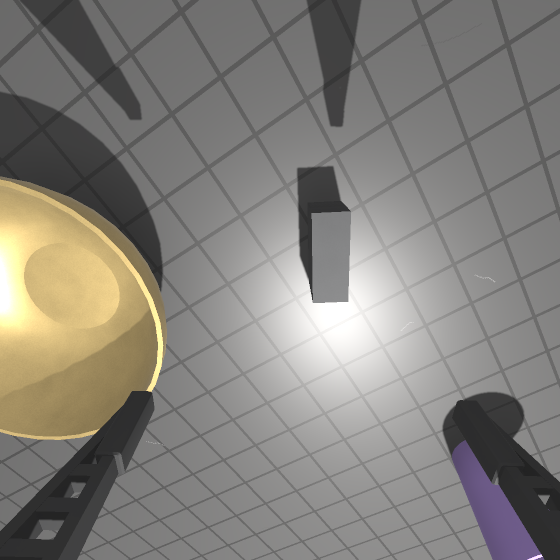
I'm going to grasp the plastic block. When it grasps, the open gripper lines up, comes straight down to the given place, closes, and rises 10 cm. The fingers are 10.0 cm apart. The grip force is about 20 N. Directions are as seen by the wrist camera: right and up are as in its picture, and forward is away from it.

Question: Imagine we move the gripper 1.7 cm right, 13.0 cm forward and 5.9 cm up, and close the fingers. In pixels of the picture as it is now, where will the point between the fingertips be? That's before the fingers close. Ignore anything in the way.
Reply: (314, 255)

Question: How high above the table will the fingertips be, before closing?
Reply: 0.3 cm

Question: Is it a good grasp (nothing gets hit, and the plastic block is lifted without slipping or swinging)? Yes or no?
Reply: Yes

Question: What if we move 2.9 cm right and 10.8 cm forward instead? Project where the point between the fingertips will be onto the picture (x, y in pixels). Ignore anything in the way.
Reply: (336, 343)

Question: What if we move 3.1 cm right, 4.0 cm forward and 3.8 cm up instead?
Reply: (366, 288)

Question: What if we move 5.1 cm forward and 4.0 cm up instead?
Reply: (296, 283)

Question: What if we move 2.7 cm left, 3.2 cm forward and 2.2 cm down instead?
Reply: (235, 427)
